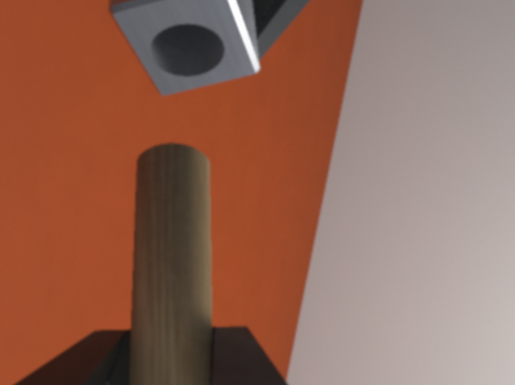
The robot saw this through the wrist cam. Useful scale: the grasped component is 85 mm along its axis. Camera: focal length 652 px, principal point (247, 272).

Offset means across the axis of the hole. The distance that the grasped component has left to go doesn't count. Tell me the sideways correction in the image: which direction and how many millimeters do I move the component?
Right, 4.5 mm

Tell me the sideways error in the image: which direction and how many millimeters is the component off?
Left, 4.5 mm

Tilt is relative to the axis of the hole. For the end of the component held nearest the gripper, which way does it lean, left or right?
left
